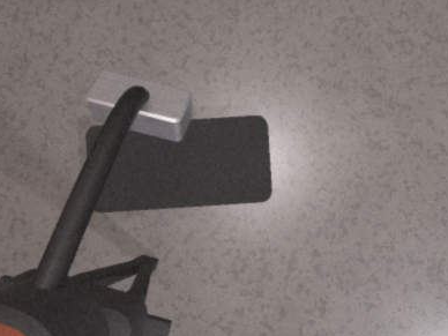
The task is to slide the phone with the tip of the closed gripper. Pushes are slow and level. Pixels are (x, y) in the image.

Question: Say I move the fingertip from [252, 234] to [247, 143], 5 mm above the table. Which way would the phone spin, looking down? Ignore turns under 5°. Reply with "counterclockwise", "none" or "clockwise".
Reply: counterclockwise
